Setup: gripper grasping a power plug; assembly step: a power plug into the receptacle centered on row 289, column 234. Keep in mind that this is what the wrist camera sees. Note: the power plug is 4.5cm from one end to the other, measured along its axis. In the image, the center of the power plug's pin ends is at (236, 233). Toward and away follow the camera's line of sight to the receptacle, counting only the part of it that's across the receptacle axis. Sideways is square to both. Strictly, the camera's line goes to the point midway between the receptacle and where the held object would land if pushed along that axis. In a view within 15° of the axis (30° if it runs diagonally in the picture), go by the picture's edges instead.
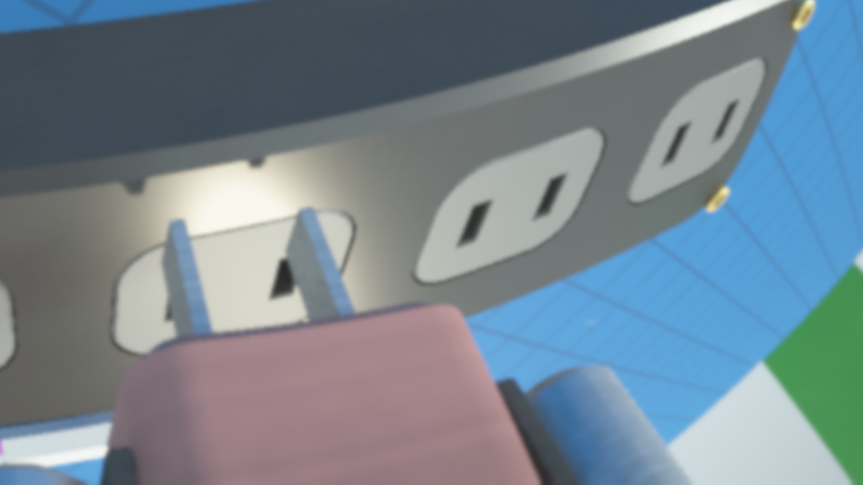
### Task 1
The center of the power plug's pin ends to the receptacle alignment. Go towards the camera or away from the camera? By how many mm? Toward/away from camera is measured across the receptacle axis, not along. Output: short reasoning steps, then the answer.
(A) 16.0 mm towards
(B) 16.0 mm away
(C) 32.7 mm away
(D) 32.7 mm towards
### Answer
Tip at (236, 233), receptacle at (234, 289)
Gap along the axis ≈ 4.5 mm
Pushed straight in, it lands at (222, 201)
Its miss has a component of 85.2 px towards the camera
Scale that way ≈ 5.31 px/mm
Offset = 85.2 / 5.31 = 16.0 mm
Answer: B
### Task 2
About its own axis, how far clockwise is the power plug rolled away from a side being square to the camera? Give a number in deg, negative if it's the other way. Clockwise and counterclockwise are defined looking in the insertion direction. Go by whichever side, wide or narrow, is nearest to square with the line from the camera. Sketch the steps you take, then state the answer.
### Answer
Across its tip, its midline runs from (164, 238) to (304, 225)
Square to the camera, that would run from (165, 255) to (306, 208)
So it's rolled about 21° clockwise
Answer: 21
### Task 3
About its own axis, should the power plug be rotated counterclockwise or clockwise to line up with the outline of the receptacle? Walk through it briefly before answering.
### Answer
Across its tip, its midline runs from (164, 238) to (304, 225)
Matched to the receptacle, that would run from (164, 241) to (305, 222)
So it's rolled about 4° clockwise
Answer: counterclockwise
